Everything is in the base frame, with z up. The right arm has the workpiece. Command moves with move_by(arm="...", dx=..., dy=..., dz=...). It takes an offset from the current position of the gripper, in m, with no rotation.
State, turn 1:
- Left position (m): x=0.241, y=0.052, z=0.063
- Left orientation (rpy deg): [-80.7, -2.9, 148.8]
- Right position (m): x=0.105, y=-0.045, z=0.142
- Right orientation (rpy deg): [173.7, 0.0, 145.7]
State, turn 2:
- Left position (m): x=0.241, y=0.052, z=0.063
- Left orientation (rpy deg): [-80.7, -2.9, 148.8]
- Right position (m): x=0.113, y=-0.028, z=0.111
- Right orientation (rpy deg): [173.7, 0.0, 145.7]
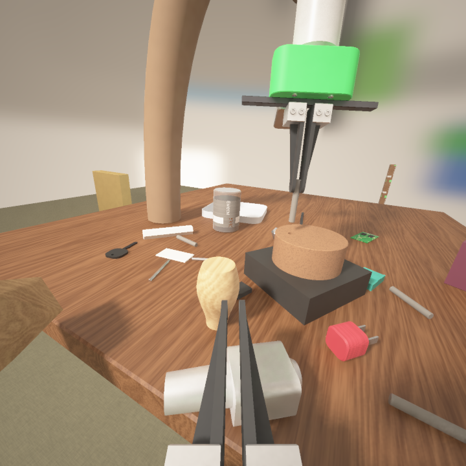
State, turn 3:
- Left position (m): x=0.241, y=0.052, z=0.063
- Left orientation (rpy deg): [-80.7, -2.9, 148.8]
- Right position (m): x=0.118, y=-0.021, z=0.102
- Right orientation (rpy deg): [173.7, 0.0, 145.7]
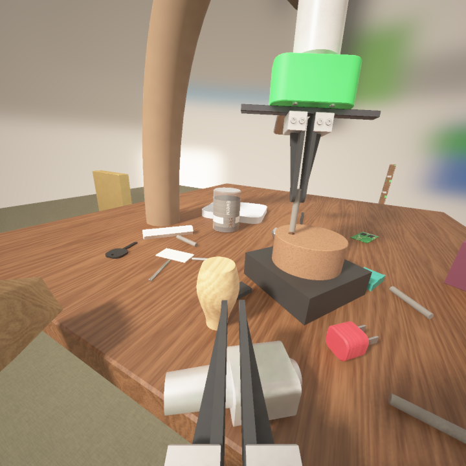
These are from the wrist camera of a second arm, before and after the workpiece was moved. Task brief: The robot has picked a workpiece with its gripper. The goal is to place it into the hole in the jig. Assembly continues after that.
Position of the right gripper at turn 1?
x=0.105, y=-0.045, z=0.142
